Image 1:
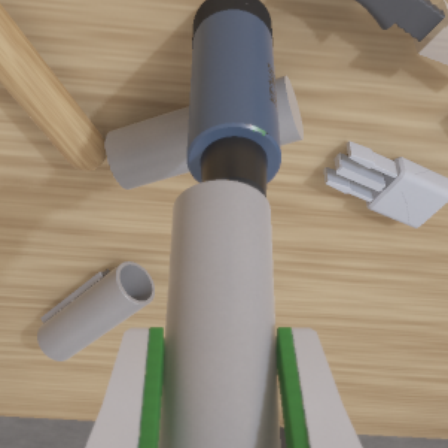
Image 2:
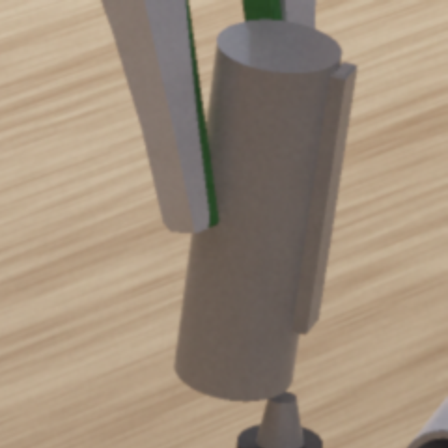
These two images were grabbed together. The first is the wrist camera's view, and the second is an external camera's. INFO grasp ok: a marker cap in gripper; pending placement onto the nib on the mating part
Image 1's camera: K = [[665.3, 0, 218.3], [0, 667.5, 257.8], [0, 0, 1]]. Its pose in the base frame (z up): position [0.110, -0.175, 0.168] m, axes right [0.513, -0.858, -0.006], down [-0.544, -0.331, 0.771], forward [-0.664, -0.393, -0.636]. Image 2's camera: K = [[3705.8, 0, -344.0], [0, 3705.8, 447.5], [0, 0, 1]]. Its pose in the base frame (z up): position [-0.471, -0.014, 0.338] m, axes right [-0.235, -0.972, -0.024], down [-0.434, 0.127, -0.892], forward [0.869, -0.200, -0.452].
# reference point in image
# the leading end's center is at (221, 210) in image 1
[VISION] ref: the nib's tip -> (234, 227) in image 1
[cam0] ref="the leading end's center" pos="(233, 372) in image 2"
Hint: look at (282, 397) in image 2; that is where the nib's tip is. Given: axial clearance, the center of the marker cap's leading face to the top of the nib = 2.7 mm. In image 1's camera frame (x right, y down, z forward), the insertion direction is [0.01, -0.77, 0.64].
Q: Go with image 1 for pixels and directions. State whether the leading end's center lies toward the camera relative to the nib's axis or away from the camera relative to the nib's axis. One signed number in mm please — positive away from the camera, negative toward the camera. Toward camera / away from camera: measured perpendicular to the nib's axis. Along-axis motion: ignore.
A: -8

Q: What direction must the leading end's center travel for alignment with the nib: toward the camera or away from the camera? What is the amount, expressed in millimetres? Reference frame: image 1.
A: Away, 8 mm

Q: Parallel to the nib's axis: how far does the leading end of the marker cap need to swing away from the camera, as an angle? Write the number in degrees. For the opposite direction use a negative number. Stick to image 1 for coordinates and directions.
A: 6

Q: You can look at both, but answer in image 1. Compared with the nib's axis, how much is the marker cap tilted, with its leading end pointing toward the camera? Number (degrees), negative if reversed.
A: 6
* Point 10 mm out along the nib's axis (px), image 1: (235, 265)
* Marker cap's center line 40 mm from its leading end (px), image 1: (219, 406)
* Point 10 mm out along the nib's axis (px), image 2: (285, 340)
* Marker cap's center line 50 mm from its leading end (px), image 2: (273, 90)
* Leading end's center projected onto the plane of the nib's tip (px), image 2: (232, 387)
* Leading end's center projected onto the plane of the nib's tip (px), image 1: (221, 200)

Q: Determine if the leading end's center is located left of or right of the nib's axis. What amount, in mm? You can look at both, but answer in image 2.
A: Left, 8 mm

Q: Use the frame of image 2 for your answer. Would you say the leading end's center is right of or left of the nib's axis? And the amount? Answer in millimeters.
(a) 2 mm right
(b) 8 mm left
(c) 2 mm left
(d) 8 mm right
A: b

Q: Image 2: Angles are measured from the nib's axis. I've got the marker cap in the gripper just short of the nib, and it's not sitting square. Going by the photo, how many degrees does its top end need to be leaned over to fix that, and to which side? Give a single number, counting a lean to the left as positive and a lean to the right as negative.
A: 4°

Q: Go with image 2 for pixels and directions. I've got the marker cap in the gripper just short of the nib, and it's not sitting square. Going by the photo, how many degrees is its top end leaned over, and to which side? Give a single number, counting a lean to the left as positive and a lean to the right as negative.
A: -4°
